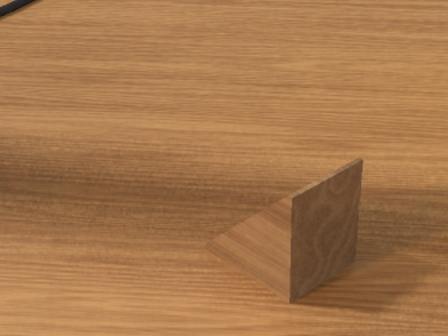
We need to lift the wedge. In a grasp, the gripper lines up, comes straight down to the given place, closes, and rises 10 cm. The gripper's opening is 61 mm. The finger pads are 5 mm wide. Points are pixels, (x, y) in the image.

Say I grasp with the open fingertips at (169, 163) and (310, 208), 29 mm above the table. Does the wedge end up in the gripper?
No.
